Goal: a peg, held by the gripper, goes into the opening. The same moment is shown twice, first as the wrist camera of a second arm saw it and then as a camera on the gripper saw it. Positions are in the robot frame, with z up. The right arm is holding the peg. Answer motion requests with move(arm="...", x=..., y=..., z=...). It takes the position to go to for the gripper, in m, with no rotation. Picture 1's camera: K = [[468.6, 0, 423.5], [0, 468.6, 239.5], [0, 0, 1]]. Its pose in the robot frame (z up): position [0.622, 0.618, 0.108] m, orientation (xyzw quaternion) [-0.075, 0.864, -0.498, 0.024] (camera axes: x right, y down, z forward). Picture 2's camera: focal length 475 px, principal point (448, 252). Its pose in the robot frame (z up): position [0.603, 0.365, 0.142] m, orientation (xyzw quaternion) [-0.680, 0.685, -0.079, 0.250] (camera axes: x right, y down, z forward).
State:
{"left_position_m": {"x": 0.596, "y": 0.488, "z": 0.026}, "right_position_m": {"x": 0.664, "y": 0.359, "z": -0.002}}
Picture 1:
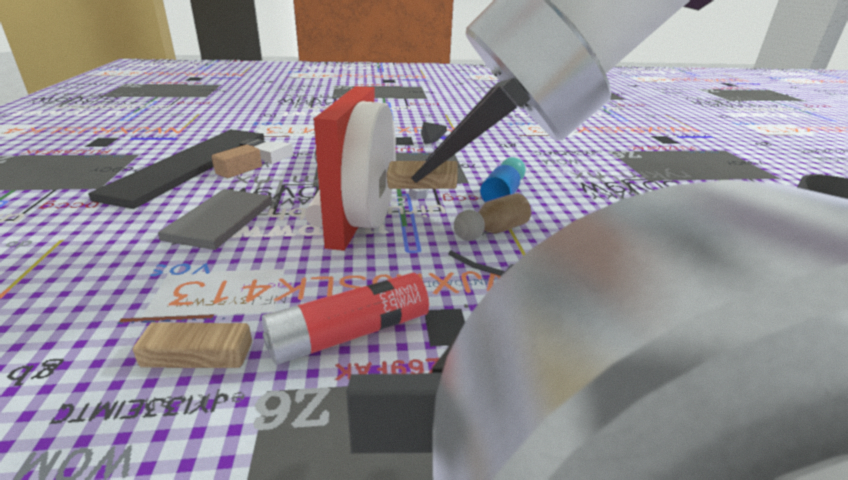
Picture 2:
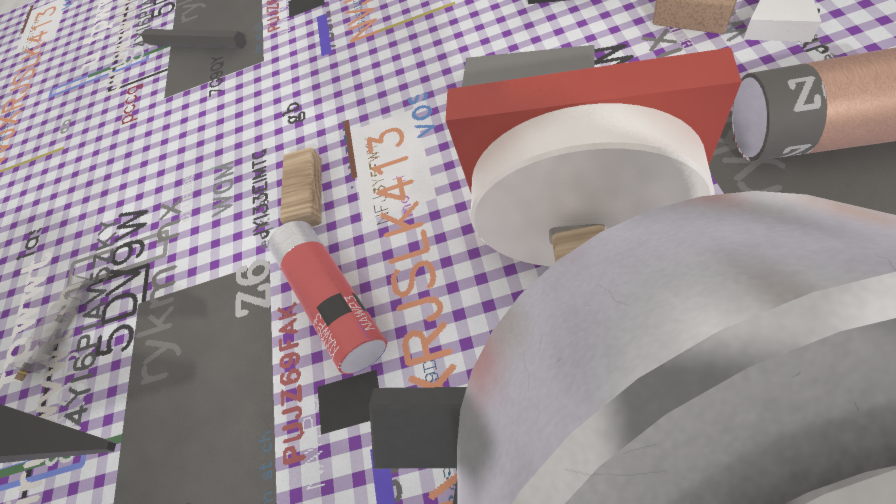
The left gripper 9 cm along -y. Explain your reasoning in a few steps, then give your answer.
Now at {"x": 0.596, "y": 0.488, "z": 0.026}
Move by {"x": 0.000, "y": -0.090, "z": 0.000}
x: 0.596 + 0.000 = 0.596
y: 0.488 - 0.090 = 0.398
z: 0.026 + 0.000 = 0.026
Answer: move(arm="left", x=0.596, y=0.398, z=0.026)
